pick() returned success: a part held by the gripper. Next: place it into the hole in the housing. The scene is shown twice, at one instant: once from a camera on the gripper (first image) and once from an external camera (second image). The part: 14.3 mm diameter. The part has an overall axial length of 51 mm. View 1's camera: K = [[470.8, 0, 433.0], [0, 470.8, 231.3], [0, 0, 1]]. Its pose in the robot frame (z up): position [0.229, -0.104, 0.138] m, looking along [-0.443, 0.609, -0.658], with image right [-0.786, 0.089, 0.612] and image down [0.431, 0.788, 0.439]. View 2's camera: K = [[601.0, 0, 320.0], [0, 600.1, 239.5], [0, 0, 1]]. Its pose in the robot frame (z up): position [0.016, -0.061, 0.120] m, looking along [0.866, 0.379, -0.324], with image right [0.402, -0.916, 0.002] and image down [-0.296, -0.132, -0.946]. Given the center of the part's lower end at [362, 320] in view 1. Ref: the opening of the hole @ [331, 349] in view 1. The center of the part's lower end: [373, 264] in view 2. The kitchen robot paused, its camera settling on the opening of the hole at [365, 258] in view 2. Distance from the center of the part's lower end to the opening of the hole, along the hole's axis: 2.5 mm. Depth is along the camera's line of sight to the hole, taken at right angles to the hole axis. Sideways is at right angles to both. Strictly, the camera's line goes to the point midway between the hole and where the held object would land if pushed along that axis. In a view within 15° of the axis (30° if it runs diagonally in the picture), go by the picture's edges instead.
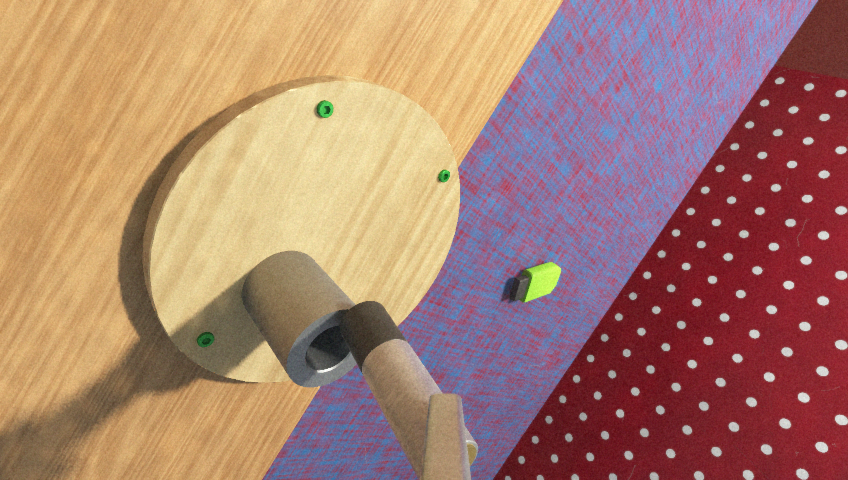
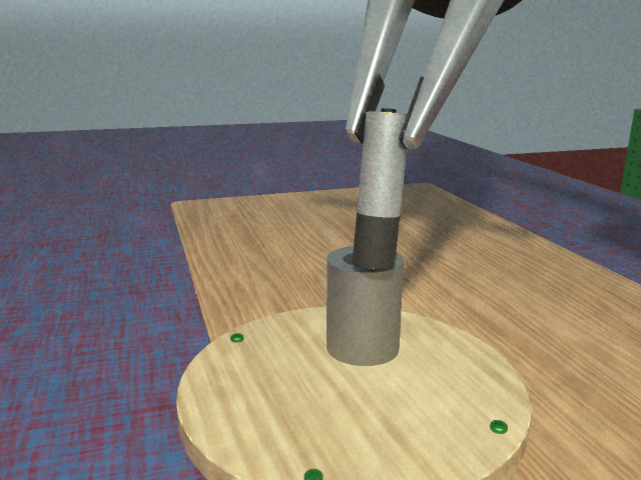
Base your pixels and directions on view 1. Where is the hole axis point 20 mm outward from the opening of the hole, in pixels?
[367, 394]

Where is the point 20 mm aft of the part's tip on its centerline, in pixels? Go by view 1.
[391, 368]

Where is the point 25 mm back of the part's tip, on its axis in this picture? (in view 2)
[380, 190]

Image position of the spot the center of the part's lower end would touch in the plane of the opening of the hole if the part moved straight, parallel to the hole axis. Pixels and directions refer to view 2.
[373, 271]

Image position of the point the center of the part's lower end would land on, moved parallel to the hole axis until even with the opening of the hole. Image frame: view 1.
[358, 315]

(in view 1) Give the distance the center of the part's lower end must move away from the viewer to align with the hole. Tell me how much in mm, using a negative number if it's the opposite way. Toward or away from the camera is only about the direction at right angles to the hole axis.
+4

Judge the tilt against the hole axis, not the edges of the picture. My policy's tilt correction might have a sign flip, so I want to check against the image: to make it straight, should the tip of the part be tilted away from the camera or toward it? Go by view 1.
The tip should be tilted toward the camera.

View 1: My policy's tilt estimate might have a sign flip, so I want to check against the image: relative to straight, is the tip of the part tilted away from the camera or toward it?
The tip is tilted away from the camera.

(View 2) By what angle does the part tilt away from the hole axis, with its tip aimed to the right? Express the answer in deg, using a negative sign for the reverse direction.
-4
